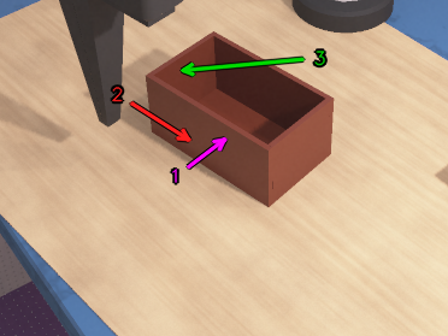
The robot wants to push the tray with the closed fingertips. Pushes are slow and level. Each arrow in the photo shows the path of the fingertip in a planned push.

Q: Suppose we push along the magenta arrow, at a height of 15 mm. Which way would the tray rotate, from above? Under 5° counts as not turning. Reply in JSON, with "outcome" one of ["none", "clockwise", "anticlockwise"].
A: {"outcome": "none"}
